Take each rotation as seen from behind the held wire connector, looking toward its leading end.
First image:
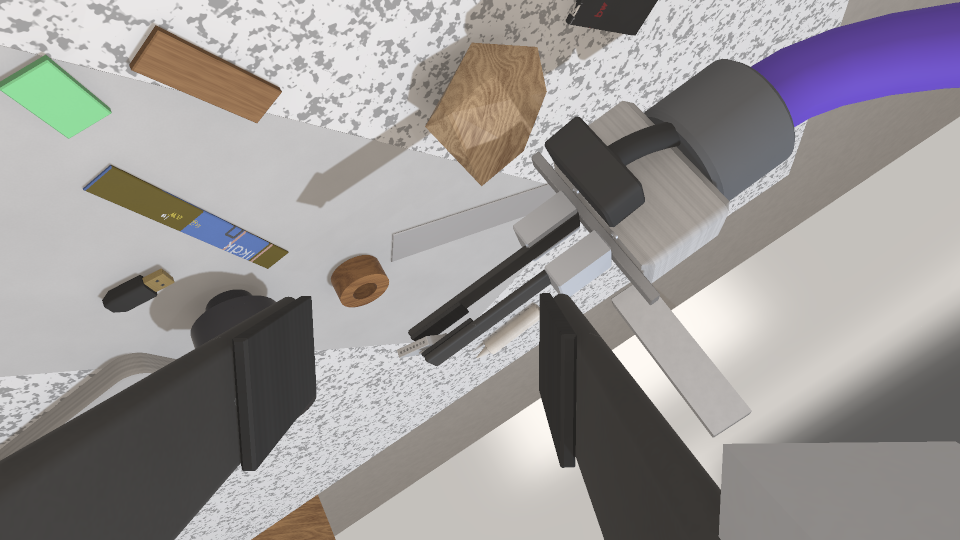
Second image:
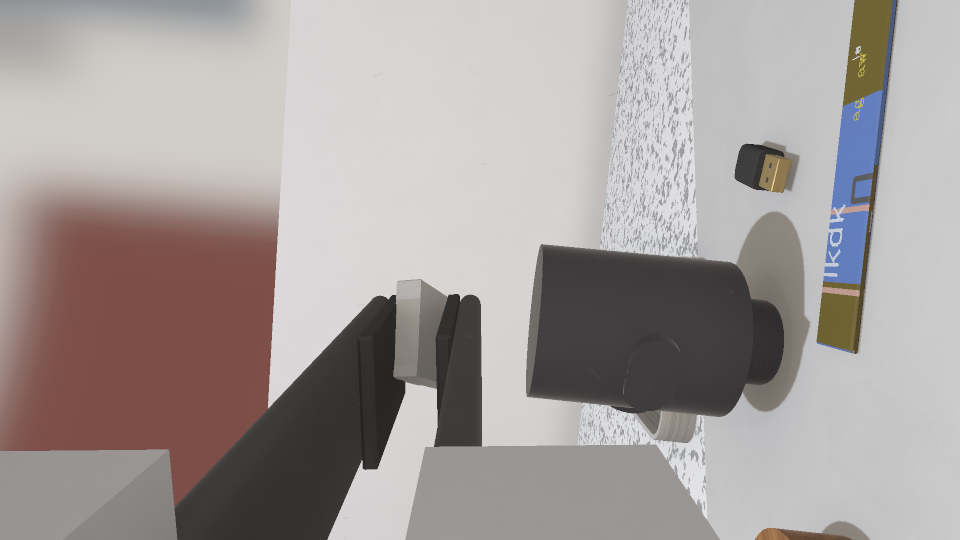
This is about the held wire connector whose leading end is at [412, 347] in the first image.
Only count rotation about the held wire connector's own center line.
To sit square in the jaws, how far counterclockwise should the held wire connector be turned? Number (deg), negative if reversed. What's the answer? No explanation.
-18
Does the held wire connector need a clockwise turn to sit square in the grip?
Yes
